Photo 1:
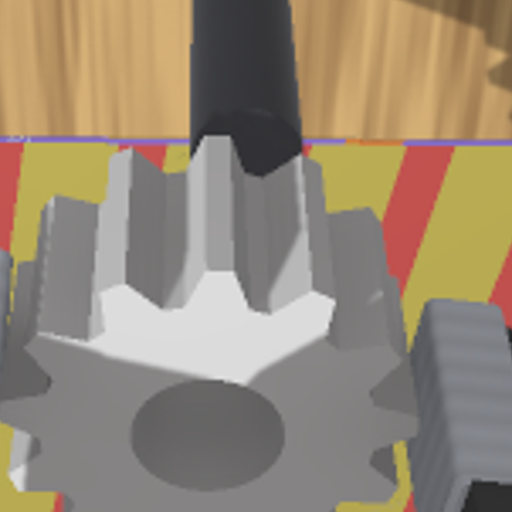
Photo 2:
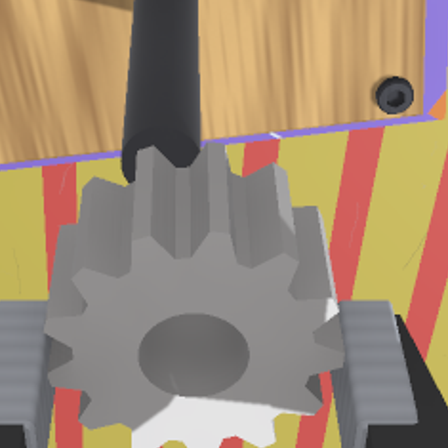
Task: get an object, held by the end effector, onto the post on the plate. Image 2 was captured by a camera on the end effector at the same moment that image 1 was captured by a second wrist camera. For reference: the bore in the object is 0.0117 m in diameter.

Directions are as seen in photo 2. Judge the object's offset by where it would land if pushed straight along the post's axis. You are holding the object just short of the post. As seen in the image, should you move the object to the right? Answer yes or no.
No
